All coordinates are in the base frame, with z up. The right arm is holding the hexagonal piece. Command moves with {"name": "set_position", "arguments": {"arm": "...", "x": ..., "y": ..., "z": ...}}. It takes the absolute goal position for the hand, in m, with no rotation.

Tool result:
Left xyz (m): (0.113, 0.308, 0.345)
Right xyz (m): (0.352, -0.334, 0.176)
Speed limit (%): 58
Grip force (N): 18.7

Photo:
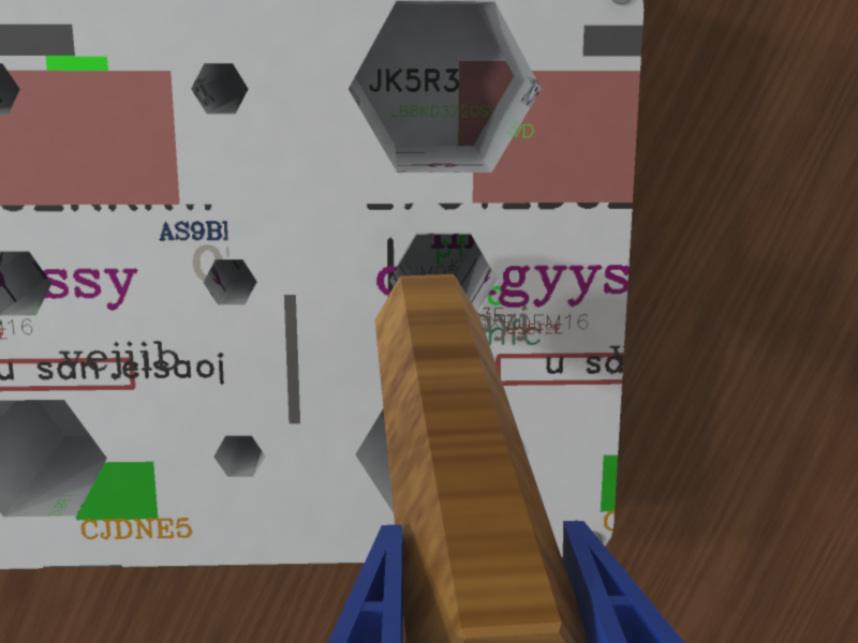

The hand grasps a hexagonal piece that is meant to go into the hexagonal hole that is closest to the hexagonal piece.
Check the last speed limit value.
58%
